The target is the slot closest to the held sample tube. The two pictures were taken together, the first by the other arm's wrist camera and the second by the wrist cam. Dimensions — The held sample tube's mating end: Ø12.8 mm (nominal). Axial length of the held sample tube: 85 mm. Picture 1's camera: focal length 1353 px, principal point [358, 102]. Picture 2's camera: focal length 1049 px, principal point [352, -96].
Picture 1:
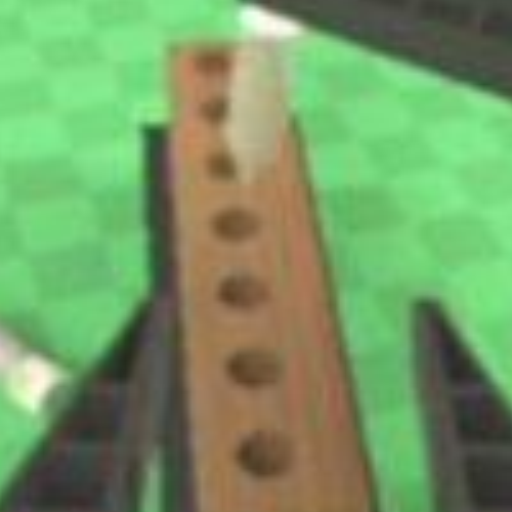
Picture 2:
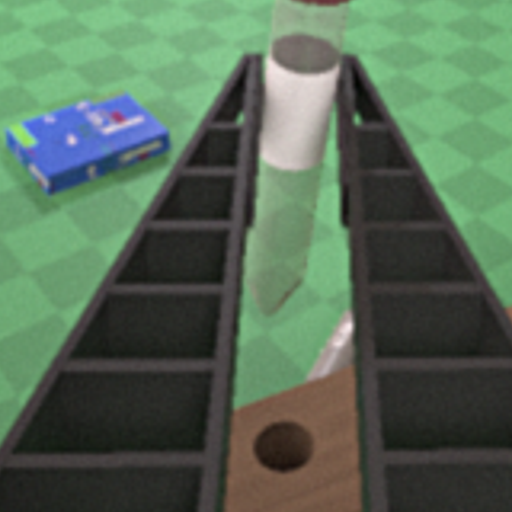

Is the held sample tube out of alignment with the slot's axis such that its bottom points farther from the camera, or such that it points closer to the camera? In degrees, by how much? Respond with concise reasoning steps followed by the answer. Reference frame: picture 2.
If it were straight, the held sample tube would be seen about 48° from end-on
It's seen about 43° from end-on
Its top leans 48 - 43 = 5° closer to the camera, so its bottom points farther from the camera
Answer: Farther, 5 degrees

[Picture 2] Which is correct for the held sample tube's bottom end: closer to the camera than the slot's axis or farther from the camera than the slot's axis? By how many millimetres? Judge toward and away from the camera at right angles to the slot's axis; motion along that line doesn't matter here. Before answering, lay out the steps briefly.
Picture 2: bottom at [267, 310], slot at [284, 446]
Picture 1: bottom at [248, 179], slot at [244, 291]
Let g be the gap along the axis, d the offset away from picture 2's camera, and s the offset to the right in picture 2
s ≈ -3.5 mm
In picture 2 it looks 24.7 mm out along the axis: 0.67 g + 0.74 d + 0.01 s = 24.7
In picture 1 it looks 0.8 mm across the axis (right is positive): -0.95 d + 0.3 s = 0.8
Solving: g = 39.1 mm, d = -1.9 mm
Answer: Closer, 1.9 mm

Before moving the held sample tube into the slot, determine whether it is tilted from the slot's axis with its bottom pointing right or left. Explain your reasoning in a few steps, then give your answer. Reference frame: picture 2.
Bottom at [267, 310]
50 mm back along its center line: [296, 113]
If it were straight, that would be at [267, 97]
The difference has a component of 28.8 px right
At about 5.4 px/mm, that's 28.8 / 5.4 = 5.3 mm
Its top leans asin(5.3 / 50) = 6° that way, so its bottom points left
Answer: Left
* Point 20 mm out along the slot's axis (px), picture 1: [244, 231]
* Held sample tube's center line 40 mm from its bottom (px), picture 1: [272, 28]
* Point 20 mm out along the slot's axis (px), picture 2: [284, 375]
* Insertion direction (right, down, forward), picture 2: [-0.03, 0.93, 0.35]
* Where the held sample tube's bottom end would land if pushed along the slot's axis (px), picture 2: [268, 454]
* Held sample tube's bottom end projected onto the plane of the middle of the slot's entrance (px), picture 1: [248, 302]
